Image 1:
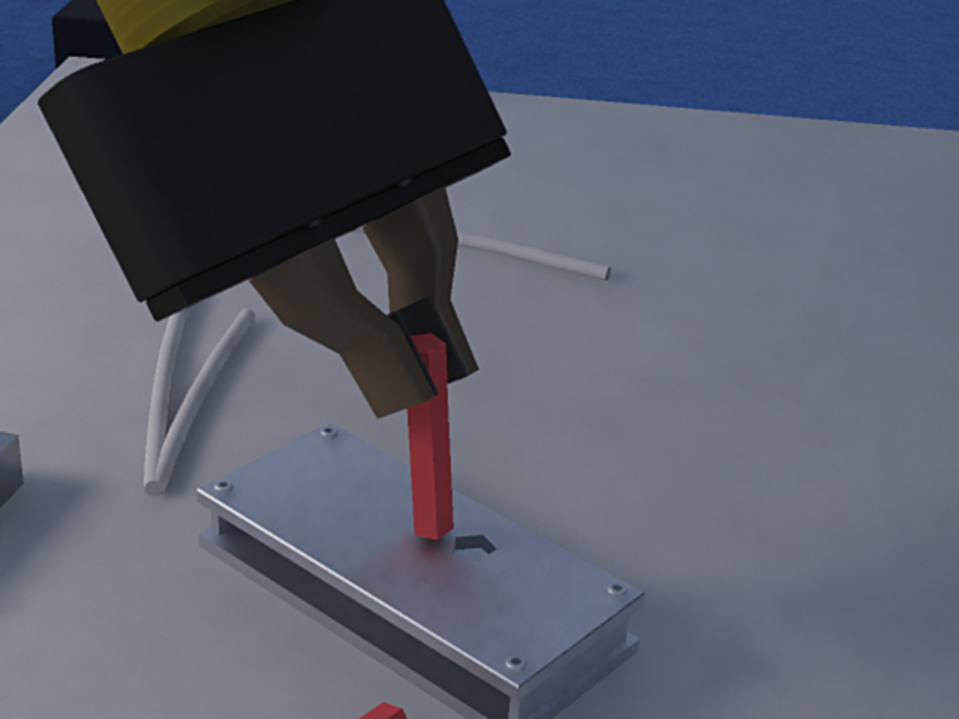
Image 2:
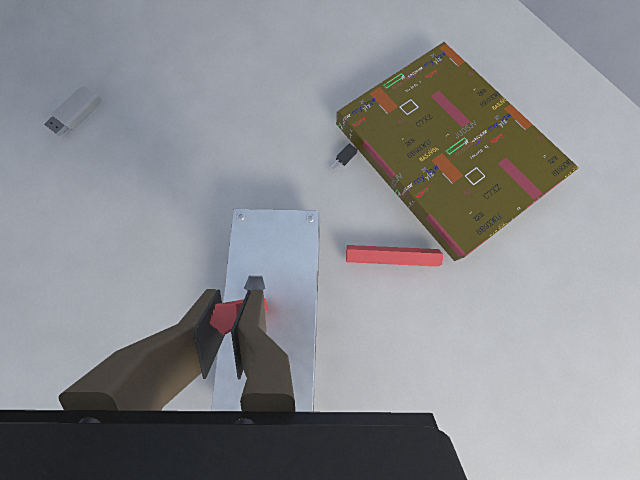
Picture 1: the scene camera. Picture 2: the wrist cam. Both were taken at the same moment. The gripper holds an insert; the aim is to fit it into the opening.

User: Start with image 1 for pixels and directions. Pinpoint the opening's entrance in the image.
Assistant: [473, 547]
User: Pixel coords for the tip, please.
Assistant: [432, 529]
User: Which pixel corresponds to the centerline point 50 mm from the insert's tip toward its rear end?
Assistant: [424, 372]
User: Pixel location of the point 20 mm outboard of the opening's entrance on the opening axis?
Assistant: [477, 487]
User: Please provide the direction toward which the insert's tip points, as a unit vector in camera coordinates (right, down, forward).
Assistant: [0.03, 0.88, 0.47]
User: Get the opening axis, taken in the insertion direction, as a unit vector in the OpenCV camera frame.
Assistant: [-0.05, 0.87, 0.49]
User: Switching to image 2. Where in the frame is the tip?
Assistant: [258, 306]
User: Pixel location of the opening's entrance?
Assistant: [254, 284]
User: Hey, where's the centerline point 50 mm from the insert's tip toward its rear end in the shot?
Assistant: [232, 315]
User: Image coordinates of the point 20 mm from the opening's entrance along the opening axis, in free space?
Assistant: [245, 281]
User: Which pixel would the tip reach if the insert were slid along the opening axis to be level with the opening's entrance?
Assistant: [259, 306]
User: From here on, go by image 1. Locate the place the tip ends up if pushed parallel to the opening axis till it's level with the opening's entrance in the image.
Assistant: [432, 534]
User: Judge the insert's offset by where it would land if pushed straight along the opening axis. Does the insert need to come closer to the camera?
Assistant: Yes.
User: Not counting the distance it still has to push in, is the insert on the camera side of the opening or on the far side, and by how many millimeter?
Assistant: On the far side, 5 mm.
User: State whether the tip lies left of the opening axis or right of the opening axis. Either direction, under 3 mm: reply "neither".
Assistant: Left
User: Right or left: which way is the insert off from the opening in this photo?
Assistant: It's off to the left.
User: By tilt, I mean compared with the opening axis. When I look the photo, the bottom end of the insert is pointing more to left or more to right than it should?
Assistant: right
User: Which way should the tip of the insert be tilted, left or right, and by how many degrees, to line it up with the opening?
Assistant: Left, 5 degrees
